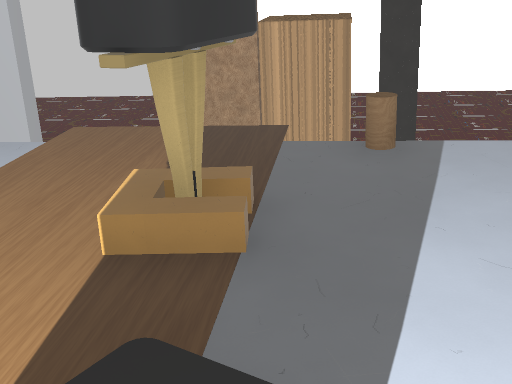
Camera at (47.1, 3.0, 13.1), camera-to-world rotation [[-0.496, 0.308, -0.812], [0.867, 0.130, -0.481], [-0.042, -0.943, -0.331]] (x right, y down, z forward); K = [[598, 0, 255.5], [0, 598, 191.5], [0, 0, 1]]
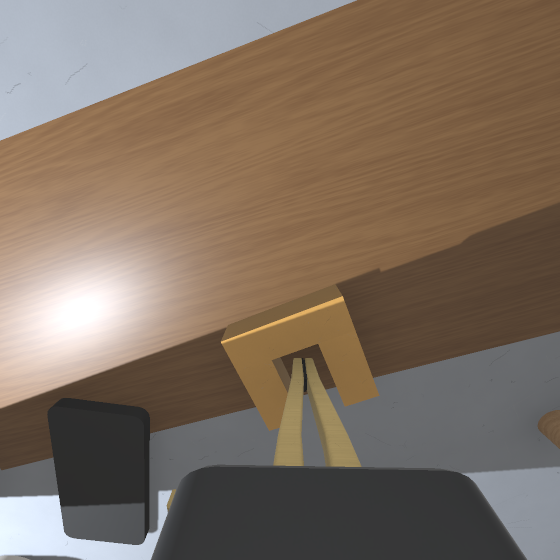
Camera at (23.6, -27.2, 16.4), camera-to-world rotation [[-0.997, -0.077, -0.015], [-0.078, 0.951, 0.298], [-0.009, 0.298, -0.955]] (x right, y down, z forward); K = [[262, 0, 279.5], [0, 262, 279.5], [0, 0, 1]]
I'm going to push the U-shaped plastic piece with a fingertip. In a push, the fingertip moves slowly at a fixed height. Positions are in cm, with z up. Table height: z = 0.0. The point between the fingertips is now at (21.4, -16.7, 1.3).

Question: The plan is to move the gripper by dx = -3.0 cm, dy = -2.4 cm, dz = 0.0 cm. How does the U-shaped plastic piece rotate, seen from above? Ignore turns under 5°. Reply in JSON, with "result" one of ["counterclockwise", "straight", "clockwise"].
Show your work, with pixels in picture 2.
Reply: The push goes from (302, 364) to (353, 335).
In picture 2, it goes mostly right.
The center of mass is at (299, 354).
The push's line passes below the center of mass.
Pushing right, below the center of mass, turns it counterclockwise.
Answer: {"result": "counterclockwise"}
